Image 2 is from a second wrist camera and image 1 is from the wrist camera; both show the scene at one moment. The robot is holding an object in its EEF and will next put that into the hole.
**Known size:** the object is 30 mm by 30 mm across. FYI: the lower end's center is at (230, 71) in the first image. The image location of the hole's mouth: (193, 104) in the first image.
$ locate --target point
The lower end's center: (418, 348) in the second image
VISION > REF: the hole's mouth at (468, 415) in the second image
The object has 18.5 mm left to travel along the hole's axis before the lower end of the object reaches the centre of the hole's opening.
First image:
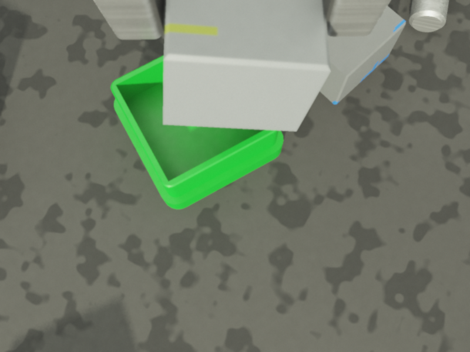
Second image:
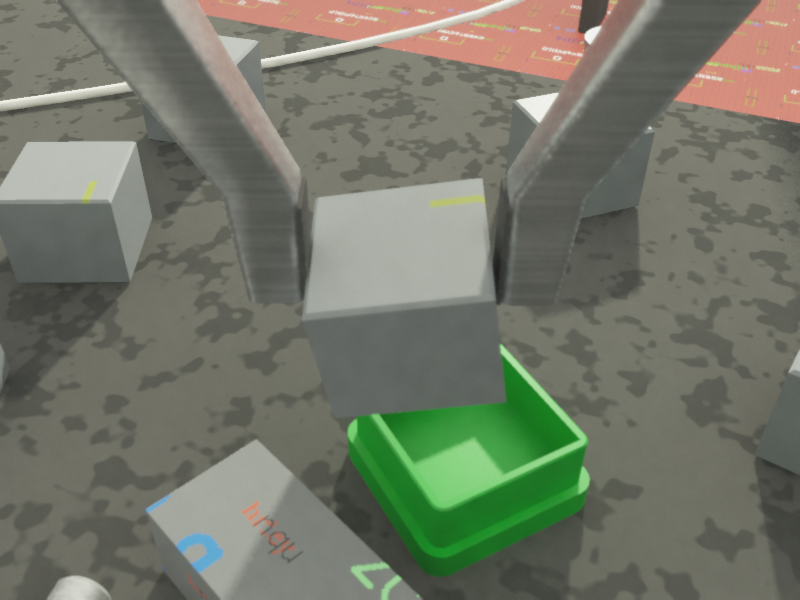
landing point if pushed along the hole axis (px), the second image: (416, 415)
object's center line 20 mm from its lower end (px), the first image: (242, 17)
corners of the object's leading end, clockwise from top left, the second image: (346, 301), (489, 286), (501, 401), (340, 416)
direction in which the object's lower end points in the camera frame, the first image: [-0.13, 0.35, 0.93]
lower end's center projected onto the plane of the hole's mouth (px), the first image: (232, 103)
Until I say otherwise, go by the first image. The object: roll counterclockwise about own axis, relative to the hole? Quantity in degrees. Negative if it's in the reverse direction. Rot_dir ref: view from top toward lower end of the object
-29
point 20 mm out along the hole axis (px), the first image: (184, 70)
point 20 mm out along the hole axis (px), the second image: (475, 342)
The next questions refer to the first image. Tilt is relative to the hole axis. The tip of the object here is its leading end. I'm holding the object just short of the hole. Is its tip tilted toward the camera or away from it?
Toward the camera.
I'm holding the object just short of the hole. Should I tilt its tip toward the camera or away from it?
Away from the camera.
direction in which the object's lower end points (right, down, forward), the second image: [0.15, 0.69, 0.70]
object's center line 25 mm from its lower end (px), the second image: (398, 249)
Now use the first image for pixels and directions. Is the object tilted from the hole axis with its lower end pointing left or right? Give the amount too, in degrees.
left, 10°
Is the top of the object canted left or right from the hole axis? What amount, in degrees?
right, 10°
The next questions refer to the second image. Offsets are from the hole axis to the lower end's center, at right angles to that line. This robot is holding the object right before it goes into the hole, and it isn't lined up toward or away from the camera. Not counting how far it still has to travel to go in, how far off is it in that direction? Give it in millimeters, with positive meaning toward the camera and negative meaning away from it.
+1.0 mm
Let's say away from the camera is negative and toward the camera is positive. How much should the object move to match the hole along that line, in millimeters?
-1.0 mm
